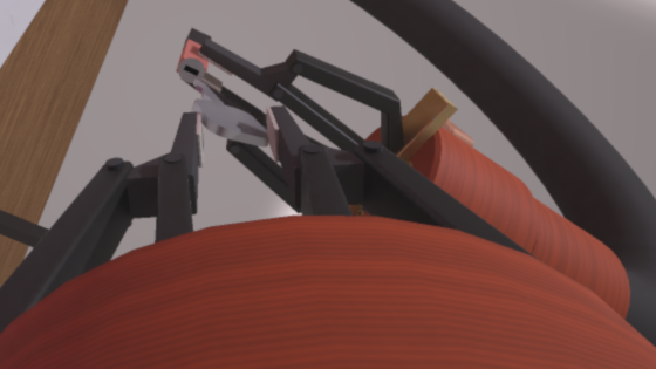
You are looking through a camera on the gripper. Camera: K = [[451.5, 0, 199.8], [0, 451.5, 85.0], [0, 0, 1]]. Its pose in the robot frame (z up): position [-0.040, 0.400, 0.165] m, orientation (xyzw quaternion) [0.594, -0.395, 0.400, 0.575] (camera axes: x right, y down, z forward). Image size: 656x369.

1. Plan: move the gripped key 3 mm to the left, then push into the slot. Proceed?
Not yet. Tilt the gripped key's rear end 21 degrees to the left and 5 degrees further from the camera, pivoting on its leading end. Twist it 3 degrees clockwise, as seen from its rear end. Then make that move, and guide it straight in.
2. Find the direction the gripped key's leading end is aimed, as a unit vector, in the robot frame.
[0.23, -0.87, -0.44]
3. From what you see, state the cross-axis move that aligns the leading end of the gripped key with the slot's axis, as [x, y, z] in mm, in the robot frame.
[-0.3, 0.2, -2.9]
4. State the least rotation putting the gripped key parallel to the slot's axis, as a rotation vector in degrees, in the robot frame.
[-18, -9, 8]
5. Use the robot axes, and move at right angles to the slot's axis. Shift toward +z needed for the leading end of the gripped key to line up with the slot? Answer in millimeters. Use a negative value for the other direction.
-3
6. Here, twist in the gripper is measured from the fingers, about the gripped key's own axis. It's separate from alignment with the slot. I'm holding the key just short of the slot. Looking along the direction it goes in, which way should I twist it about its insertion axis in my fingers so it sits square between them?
Counterclockwise
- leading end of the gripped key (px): (195, 81)
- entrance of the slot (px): (191, 70)
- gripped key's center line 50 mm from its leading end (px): (241, 134)
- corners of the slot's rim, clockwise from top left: (185, 64), (199, 71), (197, 76), (183, 69)
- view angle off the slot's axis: 21 degrees
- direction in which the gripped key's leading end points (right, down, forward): [-0.32, -0.36, 0.88]
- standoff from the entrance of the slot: 12 mm
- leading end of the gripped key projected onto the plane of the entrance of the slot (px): (197, 72)
